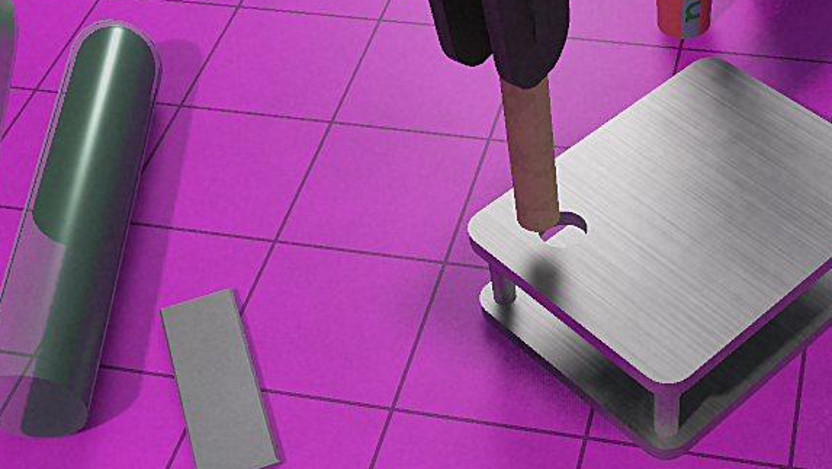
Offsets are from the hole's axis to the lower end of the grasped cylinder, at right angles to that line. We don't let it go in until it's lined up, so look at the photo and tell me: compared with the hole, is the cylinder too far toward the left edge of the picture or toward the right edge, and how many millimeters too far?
Toward the left edge, 5 mm

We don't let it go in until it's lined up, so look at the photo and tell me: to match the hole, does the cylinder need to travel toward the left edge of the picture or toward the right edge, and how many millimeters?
Toward the right edge, 5 mm

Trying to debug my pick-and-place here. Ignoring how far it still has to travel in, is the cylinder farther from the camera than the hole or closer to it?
Closer
